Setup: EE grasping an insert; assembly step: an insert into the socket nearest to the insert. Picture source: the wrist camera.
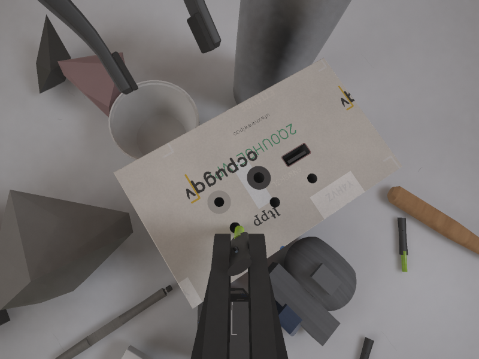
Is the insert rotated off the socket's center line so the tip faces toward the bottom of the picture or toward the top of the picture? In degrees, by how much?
15.8° up

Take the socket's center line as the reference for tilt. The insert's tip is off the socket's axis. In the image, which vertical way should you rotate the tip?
Down

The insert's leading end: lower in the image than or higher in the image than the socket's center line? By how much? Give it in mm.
1 mm lower

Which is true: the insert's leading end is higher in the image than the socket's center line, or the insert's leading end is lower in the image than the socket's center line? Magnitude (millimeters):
1 mm lower
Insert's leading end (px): x=239, y=230
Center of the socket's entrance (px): x=235, y=227
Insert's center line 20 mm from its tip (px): x=239, y=243
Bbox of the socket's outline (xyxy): [229, 222, 240, 233]
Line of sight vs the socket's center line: 6.1°
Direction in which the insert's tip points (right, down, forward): [0.00, -0.06, 1.00]
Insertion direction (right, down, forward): [-0.10, 0.21, 0.97]

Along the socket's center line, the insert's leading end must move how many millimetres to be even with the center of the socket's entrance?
Hard to tell when looking along the axis: probably 0 to 2 mm. A side view would settle it.
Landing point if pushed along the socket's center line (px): x=239, y=230
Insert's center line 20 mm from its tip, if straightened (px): x=245, y=227
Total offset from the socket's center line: 2 mm
